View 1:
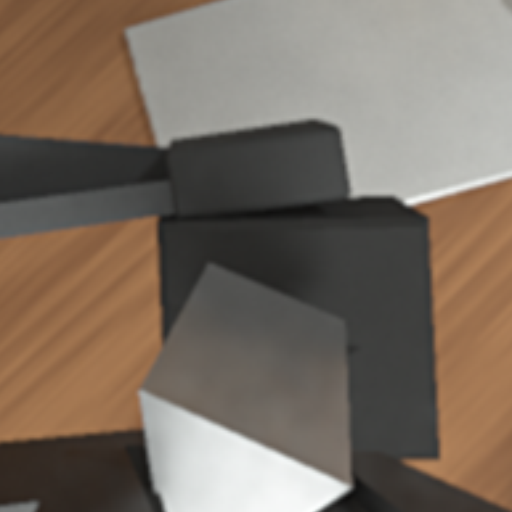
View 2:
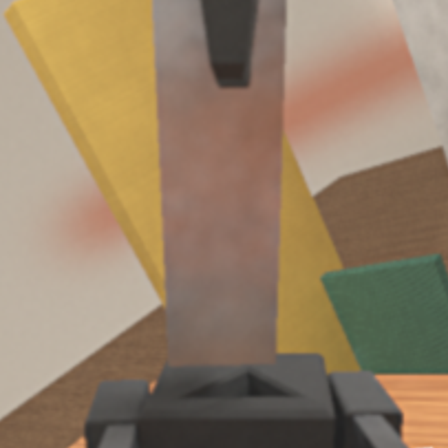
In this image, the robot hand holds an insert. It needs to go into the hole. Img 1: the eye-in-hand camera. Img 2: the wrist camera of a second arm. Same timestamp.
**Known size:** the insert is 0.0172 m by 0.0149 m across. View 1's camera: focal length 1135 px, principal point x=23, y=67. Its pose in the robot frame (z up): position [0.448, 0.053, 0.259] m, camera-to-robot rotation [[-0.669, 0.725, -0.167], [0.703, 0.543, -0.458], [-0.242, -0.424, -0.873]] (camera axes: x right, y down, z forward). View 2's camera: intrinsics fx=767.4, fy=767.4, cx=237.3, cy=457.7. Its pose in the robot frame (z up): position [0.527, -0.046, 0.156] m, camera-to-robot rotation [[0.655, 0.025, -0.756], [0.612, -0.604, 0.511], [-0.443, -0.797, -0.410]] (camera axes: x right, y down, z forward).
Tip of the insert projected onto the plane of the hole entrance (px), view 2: x=222, y=386

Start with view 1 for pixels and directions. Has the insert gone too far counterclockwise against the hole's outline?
Yes

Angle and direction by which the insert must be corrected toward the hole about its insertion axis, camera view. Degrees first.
6° clockwise

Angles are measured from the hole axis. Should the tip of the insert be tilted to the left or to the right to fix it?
The tip should be tilted to the left.

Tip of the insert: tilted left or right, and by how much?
Right by 7°
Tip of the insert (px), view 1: x=260, y=328
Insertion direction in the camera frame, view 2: [0.02, 0.92, 0.39]
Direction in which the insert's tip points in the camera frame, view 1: [0.26, -0.03, 0.96]

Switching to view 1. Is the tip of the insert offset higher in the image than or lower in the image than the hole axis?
Higher
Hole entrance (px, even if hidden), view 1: x=261, y=348
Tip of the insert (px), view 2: x=221, y=353
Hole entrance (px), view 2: x=244, y=386
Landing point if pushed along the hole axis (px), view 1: x=258, y=318
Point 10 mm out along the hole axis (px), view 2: x=243, y=327
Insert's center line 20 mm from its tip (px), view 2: x=220, y=230
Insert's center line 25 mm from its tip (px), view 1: x=245, y=391

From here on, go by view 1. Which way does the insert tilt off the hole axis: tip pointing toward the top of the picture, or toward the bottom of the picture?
Up
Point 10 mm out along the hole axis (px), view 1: x=265, y=368

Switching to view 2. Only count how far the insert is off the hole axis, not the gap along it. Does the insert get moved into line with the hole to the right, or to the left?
right

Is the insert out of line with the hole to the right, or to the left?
left

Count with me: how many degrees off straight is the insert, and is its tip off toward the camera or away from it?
7 degrees, away from the camera.

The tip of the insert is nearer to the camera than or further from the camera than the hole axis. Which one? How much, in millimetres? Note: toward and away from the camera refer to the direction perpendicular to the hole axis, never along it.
0 mm
